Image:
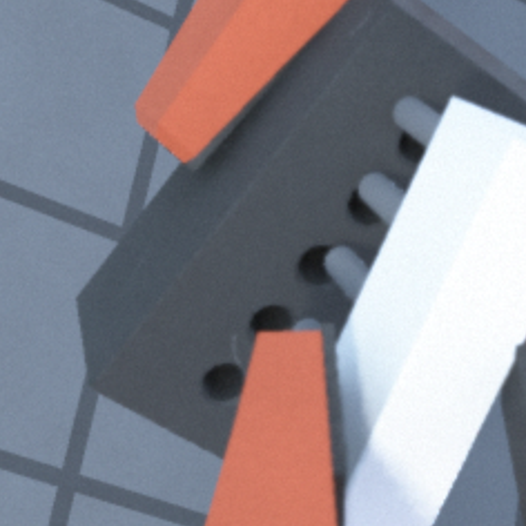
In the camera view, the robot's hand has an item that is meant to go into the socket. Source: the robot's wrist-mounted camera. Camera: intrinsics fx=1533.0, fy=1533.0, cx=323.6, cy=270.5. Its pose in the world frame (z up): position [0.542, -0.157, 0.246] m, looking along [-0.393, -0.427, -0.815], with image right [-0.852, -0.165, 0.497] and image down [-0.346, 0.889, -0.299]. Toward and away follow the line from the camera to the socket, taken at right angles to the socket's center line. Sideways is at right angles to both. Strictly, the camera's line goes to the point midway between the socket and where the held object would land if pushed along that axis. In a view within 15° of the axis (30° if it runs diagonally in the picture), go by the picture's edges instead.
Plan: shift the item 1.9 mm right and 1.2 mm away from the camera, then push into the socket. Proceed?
No. That move goes the wrong way. Tilt the item's rear end 7° left and 3° away from the camera, pivoting on its leading end. Roll it 12° clockwise, as seen from its rear end. Shift the item 1.9 mm left and 1.2 mm away from the camera. Then slide it straight in.
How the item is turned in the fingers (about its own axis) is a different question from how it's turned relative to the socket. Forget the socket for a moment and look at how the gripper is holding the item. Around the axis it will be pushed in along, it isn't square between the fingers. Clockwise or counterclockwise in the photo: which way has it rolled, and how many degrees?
clockwise, 26 degrees
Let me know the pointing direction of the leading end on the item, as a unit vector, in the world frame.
[0.03, -0.65, -0.76]
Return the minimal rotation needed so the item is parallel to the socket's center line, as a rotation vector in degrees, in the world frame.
[-8, 1, -1]
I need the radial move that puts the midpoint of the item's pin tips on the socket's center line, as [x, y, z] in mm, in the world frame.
[0.3, 1.5, -1.7]
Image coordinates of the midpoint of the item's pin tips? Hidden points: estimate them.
(340, 261)
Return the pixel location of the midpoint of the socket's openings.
(321, 267)
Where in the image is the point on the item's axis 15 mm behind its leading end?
(392, 320)
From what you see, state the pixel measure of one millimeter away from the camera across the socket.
8.7
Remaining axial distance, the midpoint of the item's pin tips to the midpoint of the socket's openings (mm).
2.5 mm
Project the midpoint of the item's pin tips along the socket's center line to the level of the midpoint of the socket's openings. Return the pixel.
(334, 249)
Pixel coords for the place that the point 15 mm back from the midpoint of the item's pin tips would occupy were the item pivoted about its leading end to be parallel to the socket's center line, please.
(376, 338)
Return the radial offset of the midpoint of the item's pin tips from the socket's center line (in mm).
2.3
